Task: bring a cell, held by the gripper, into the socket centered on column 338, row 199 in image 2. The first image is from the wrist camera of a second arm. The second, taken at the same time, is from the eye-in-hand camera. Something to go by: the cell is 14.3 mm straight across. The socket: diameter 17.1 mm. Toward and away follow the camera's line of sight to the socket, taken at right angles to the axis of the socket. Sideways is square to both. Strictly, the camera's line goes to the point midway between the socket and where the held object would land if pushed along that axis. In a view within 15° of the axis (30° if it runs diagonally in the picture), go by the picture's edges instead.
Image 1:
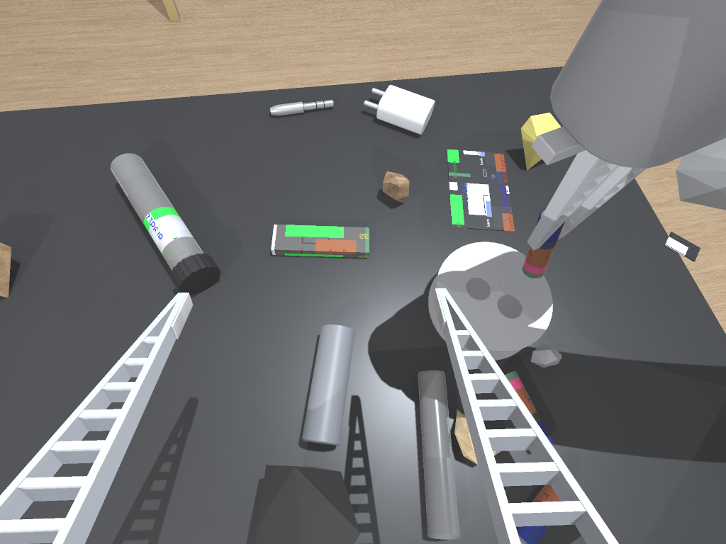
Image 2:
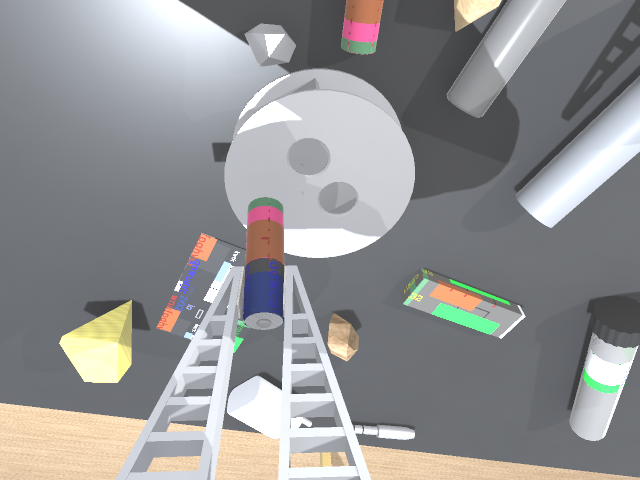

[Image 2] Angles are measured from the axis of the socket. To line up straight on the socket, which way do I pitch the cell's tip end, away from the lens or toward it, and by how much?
Away from the lens, 17°
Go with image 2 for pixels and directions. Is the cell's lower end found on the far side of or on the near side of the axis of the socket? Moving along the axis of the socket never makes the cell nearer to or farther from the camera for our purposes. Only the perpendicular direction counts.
Near side
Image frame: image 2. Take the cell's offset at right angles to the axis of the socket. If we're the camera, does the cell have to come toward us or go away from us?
away from us
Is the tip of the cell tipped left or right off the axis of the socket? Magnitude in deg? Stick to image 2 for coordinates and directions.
2° left
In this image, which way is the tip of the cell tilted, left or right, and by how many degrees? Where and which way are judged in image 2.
Left, 2 degrees
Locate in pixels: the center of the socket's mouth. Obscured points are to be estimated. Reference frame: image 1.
x=478, y=288
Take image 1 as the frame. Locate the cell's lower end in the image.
x=533, y=270
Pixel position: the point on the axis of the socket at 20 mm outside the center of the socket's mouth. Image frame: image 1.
x=488, y=276
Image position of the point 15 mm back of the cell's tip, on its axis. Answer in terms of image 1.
x=538, y=255
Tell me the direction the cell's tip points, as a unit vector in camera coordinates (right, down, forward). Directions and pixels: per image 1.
[0.10, 0.64, 0.76]
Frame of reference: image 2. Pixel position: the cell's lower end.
x=265, y=208
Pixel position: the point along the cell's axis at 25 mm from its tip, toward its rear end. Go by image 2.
x=265, y=260
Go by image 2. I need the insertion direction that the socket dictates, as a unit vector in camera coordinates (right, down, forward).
[-0.03, -0.60, 0.80]
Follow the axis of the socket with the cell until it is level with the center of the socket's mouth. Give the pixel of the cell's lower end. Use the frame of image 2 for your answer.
x=268, y=183
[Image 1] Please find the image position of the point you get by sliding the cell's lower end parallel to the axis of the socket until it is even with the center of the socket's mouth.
x=520, y=282
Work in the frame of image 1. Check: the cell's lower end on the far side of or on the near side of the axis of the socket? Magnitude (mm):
26 mm to the far side
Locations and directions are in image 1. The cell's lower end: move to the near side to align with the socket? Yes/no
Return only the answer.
Yes
